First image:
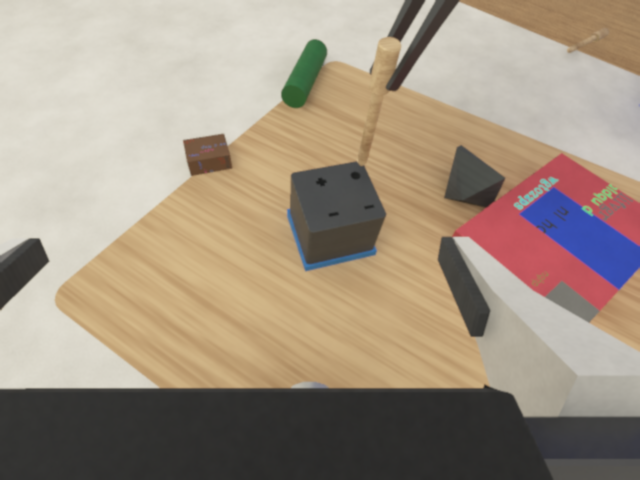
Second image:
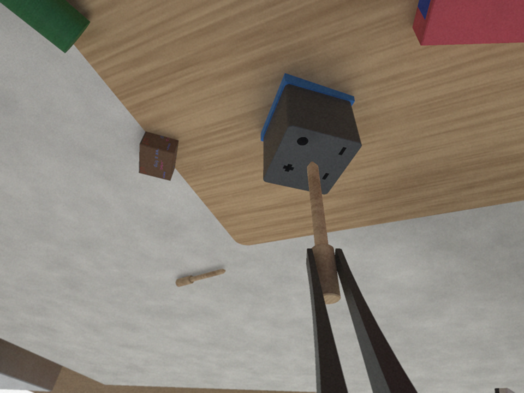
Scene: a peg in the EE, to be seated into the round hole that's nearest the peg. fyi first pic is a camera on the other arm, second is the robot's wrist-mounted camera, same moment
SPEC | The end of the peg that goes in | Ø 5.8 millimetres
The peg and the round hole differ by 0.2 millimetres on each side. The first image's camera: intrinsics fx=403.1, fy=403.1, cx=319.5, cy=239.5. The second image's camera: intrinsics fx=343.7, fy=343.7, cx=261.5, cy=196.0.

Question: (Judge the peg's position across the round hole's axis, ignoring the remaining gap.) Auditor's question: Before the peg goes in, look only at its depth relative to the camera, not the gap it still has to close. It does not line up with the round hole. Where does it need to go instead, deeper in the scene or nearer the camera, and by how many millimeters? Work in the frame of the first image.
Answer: Deeper in the scene, 4.1 mm
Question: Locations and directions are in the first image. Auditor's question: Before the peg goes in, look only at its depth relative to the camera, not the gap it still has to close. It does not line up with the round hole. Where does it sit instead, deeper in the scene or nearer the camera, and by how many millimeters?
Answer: Nearer the camera, 4.1 mm
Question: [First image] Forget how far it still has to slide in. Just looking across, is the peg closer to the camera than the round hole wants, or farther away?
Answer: closer
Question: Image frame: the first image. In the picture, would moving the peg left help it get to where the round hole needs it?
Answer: Yes
